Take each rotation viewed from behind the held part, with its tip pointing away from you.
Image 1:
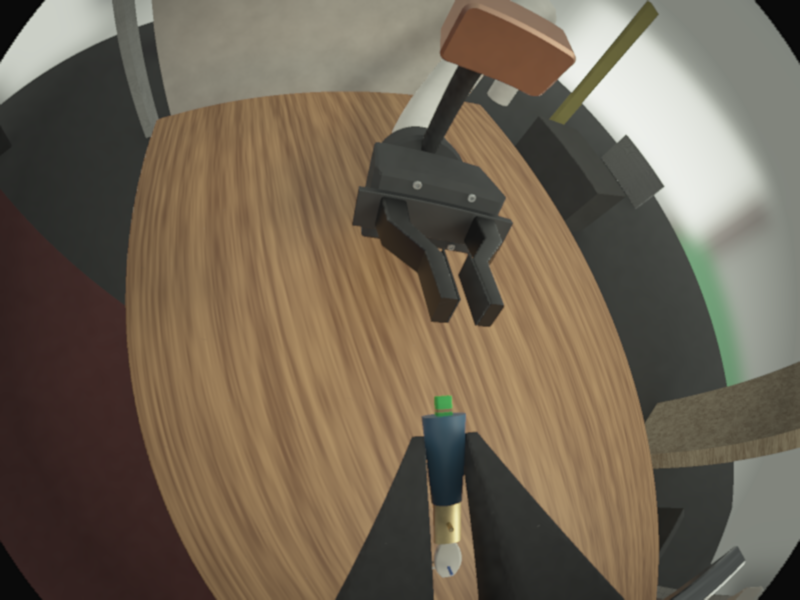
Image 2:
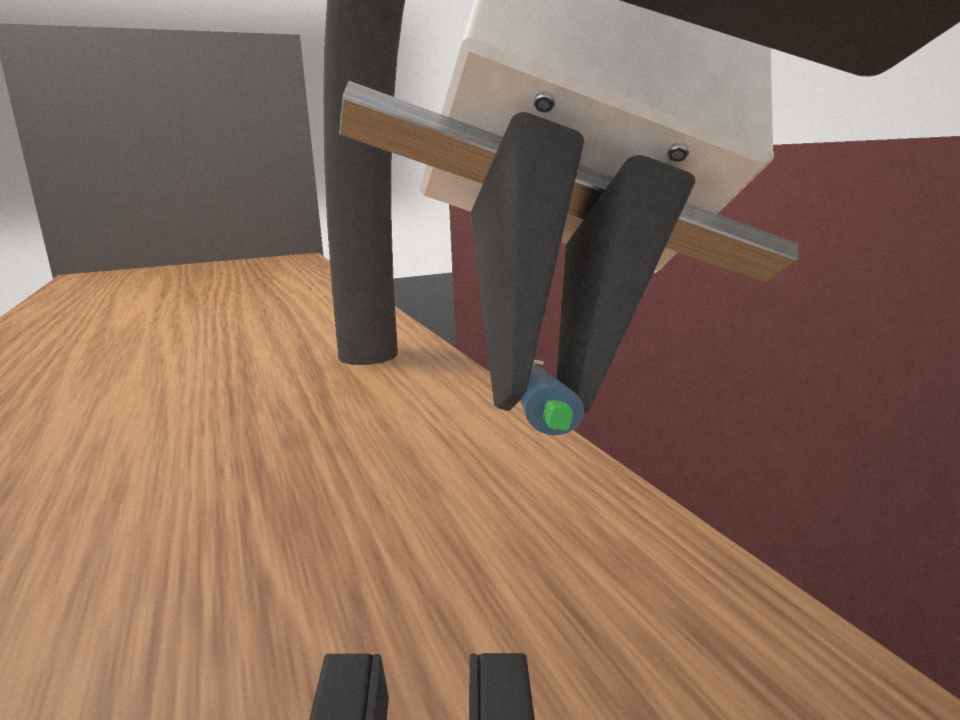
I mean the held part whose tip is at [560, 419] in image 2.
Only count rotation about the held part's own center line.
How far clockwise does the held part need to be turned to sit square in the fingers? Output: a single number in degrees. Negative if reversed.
-8
